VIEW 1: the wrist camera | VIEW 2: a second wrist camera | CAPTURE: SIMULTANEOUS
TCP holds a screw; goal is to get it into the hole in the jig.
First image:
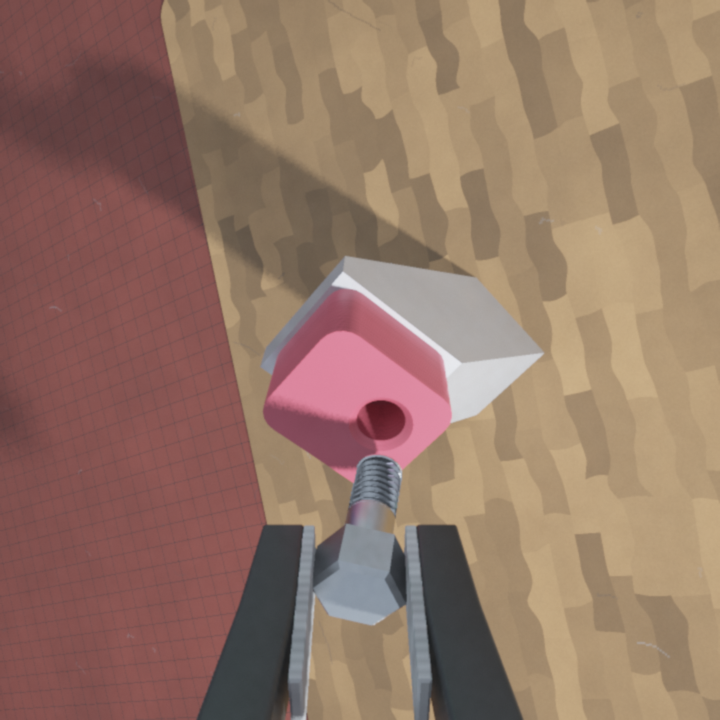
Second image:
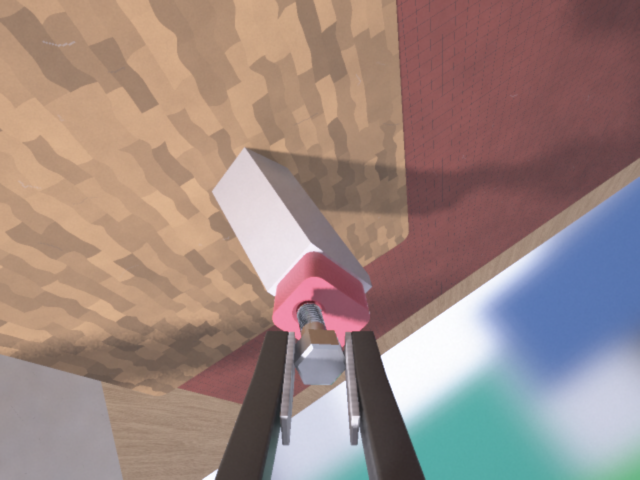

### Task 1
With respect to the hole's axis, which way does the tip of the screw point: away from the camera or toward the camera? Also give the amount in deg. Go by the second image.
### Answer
away, 6°
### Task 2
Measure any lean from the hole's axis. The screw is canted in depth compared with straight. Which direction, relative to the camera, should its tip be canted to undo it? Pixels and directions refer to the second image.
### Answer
Toward the camera
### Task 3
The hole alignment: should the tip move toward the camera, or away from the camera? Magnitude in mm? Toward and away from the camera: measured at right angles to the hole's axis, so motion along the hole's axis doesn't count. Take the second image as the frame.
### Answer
away, 7.3 mm
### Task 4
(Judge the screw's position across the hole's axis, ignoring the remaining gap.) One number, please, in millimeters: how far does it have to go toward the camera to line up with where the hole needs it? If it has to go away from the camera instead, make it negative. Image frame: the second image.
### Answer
-7.3 mm
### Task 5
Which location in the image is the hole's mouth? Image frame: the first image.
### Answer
(380, 424)
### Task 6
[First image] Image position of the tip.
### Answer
(379, 470)
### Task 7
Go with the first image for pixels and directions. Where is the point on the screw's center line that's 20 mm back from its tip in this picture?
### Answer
(368, 528)
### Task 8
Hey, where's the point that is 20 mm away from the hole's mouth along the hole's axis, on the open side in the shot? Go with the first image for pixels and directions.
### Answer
(380, 472)
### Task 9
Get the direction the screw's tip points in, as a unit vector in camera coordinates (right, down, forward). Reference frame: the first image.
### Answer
[0.15, -0.56, 0.81]
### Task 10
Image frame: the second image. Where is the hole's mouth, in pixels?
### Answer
(308, 313)
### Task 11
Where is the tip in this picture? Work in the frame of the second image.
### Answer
(309, 313)
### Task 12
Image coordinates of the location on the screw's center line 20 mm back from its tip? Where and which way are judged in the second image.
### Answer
(315, 337)
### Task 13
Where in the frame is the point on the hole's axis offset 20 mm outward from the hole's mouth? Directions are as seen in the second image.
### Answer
(309, 339)
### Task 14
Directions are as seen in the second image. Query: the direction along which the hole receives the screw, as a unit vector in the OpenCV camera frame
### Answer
[-0.03, -0.44, 0.90]
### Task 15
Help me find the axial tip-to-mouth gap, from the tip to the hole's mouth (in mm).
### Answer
9.9 mm
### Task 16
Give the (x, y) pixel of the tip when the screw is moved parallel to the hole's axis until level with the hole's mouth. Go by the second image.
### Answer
(309, 301)
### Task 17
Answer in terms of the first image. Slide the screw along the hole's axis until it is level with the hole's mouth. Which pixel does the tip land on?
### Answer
(380, 447)
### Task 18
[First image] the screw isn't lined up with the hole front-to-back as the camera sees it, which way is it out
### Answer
back, away from the camera
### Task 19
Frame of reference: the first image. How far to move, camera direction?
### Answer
7.3 mm toward the camera.
